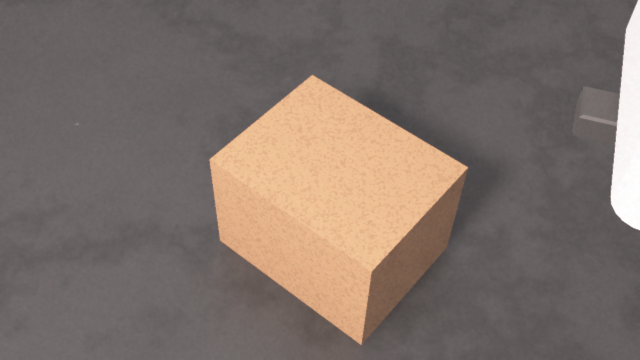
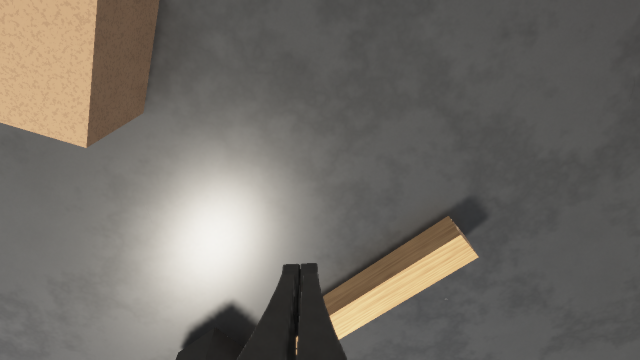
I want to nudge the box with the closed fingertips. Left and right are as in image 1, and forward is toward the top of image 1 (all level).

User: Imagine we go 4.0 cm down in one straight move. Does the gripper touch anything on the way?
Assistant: No.
